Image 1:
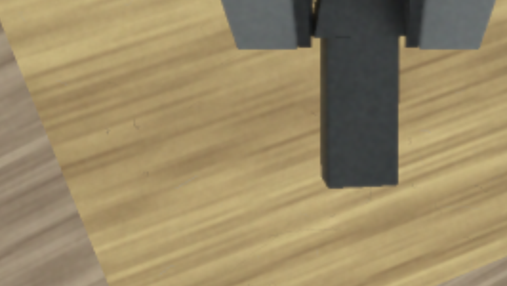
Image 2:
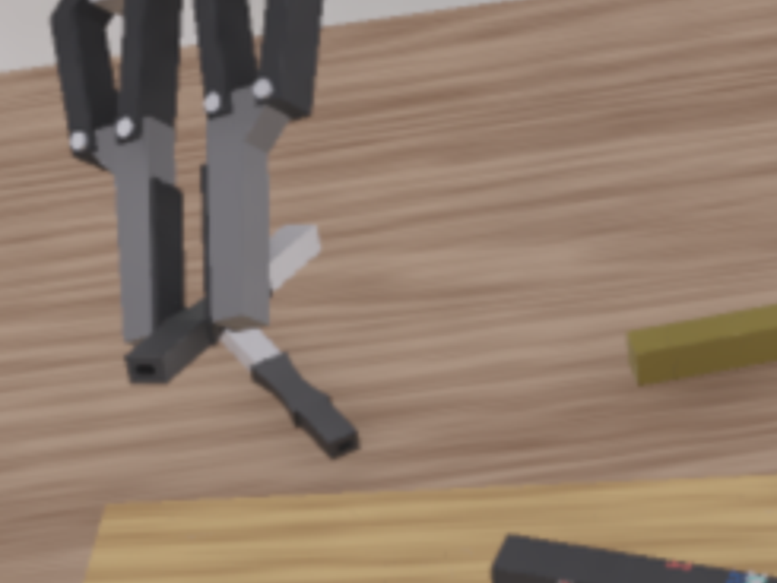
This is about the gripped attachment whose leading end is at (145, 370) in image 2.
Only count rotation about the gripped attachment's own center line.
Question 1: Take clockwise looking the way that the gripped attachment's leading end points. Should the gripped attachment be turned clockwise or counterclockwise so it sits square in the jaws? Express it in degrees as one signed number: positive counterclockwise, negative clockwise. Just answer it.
-11
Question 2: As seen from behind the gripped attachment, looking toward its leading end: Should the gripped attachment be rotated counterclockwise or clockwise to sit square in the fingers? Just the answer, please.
clockwise
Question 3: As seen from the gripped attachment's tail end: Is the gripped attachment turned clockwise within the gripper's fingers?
no
